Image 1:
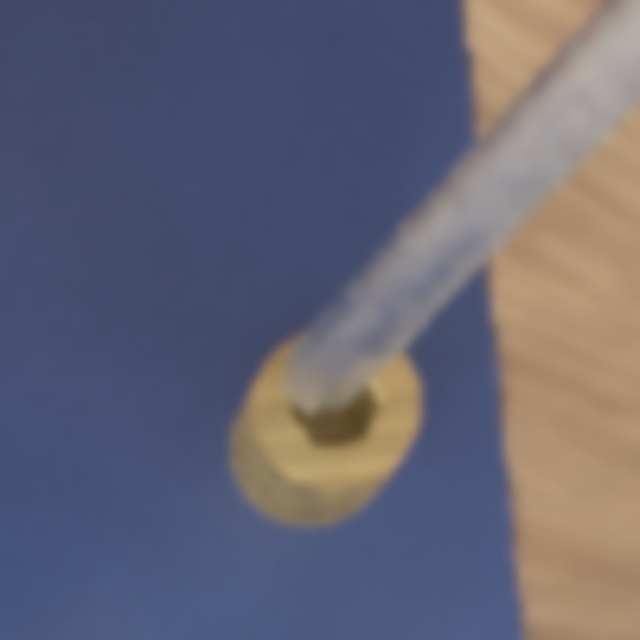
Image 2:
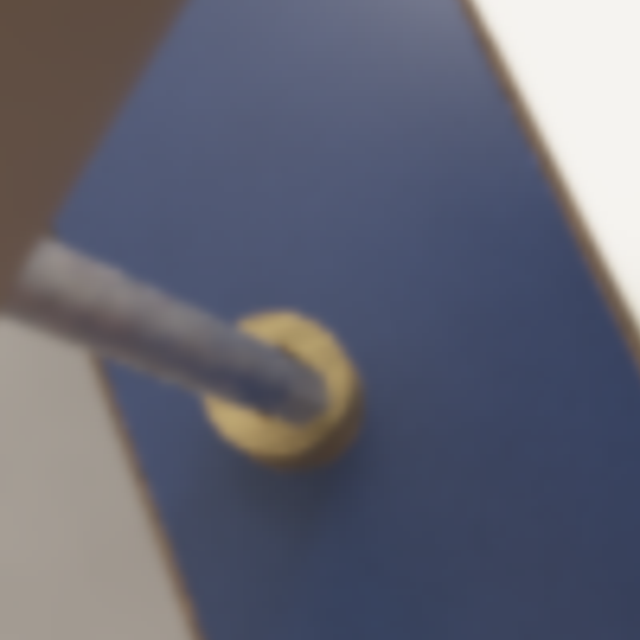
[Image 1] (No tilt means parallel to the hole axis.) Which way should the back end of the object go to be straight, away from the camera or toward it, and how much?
Toward the camera, 6 degrees.

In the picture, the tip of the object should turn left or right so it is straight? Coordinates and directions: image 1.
right

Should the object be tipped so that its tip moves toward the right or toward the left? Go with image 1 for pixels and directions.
Its tip should move toward the right.

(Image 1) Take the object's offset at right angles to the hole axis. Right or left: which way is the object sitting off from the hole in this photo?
left

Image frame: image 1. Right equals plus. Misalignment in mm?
-2 mm

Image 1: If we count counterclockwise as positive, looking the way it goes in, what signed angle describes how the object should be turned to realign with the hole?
-13°

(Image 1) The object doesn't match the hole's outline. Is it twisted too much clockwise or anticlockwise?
anticlockwise

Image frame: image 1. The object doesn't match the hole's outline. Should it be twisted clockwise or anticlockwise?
clockwise
